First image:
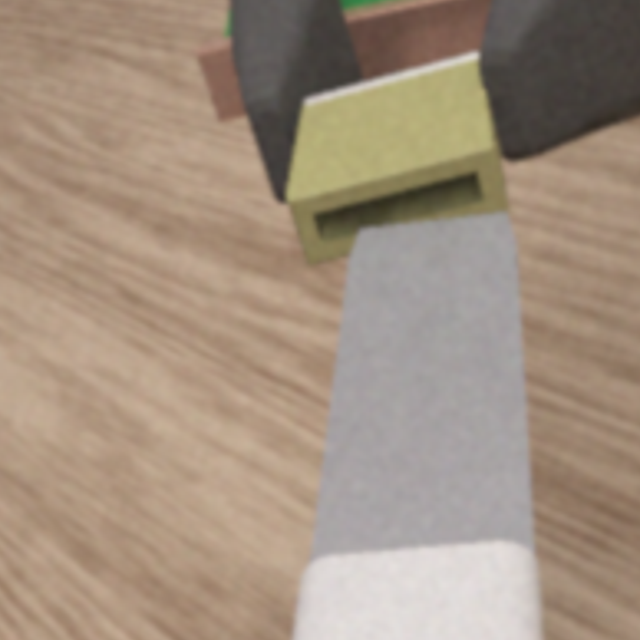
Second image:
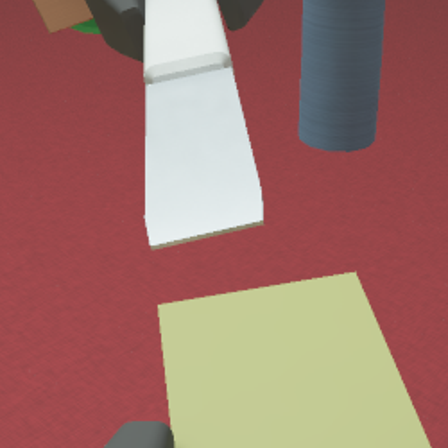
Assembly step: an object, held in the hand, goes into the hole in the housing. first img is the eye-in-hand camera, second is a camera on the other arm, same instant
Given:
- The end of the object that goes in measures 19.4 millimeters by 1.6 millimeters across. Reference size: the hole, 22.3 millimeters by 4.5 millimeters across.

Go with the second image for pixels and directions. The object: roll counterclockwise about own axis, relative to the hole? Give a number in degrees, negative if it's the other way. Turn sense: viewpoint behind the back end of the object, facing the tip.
-7.2
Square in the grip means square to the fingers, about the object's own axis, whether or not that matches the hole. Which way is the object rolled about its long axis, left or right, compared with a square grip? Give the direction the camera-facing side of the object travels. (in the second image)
Right
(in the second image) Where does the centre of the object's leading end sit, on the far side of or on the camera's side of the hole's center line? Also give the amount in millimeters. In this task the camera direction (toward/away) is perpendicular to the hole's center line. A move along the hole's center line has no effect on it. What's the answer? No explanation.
Camera's side, 3.5 mm
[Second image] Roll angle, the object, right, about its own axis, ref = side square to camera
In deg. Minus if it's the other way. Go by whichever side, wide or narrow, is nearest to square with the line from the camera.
-6.7
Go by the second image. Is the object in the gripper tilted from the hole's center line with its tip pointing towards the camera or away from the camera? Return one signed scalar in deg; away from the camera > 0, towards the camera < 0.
-4.9
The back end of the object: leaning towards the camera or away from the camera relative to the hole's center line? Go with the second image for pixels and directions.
Away
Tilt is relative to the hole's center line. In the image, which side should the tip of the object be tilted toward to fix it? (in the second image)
Right
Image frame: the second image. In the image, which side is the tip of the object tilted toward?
Left
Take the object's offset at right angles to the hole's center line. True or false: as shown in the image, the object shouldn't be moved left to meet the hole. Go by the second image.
True
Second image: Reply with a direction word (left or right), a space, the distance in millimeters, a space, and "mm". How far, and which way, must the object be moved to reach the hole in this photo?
right 4.9 mm
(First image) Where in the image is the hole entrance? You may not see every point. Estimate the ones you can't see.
(398, 207)
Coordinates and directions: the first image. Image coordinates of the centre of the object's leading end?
(433, 223)
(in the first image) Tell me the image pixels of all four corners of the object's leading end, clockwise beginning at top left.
(360, 229), (507, 212), (507, 218), (361, 235)
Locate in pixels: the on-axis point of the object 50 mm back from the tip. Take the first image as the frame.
(424, 471)
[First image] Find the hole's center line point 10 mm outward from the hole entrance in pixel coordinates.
(398, 237)
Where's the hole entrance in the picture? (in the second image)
(259, 313)
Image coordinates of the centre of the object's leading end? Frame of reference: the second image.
(207, 235)
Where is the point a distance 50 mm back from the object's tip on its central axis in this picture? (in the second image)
(192, 105)
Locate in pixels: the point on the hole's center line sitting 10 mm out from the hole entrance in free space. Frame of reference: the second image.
(248, 268)
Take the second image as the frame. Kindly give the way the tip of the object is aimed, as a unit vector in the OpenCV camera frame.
[0.17, 0.42, -0.89]
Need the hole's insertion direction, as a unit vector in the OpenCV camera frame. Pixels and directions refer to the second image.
[0.22, 0.49, -0.85]
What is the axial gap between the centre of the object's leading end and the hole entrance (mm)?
15.9 mm
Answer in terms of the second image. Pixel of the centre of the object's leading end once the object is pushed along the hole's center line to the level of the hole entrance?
(221, 303)
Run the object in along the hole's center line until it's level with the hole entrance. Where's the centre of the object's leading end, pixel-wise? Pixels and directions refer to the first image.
(431, 177)
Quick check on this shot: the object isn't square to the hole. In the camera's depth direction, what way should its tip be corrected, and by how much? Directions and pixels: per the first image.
Away from the camera, 5.2°
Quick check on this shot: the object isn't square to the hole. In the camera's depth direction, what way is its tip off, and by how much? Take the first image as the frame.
Toward the camera, 5.2°
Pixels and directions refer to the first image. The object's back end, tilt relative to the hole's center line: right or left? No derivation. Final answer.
Left
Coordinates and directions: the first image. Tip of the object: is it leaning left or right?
Right.
